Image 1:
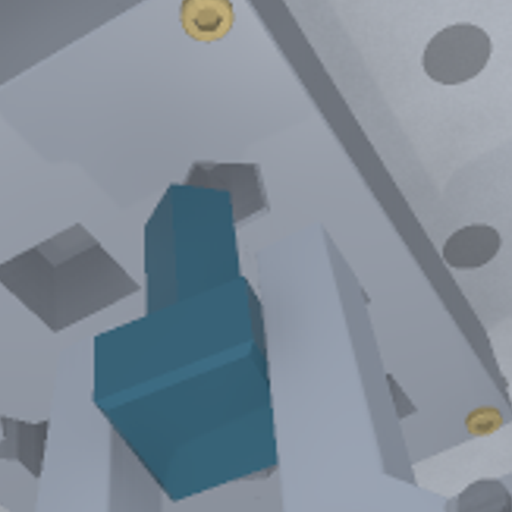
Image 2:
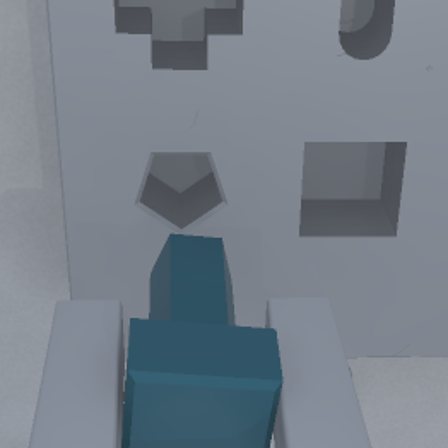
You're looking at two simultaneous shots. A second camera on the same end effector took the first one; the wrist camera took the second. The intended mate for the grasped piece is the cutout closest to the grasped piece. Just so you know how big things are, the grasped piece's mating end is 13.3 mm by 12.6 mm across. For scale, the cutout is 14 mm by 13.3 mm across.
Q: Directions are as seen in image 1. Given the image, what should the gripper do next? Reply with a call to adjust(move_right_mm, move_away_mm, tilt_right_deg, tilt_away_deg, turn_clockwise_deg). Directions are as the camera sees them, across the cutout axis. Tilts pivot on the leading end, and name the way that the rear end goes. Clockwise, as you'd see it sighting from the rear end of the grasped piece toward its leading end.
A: adjust(4.6, 6.6, 2, 5, -6)
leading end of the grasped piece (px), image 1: [193, 220]
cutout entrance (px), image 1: [221, 198]
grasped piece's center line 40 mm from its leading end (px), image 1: [210, 423]
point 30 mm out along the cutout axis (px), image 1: [246, 341]
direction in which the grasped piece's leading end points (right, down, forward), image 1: [-0.11, -0.69, 0.71]
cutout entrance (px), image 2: [181, 190]
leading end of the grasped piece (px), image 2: [192, 266]
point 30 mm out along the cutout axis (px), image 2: [185, 274]
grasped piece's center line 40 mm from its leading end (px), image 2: [198, 431]
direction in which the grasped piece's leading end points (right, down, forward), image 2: [-0.07, -0.64, 0.77]
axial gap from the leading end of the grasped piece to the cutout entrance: 11.8 mm
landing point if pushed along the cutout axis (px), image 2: [190, 234]
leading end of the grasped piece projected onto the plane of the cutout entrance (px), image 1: [185, 168]
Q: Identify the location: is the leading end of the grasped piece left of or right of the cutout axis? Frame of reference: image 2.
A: right
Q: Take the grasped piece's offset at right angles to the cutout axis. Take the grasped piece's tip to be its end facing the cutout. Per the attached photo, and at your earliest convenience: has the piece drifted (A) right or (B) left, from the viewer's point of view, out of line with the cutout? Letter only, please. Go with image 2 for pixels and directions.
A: A
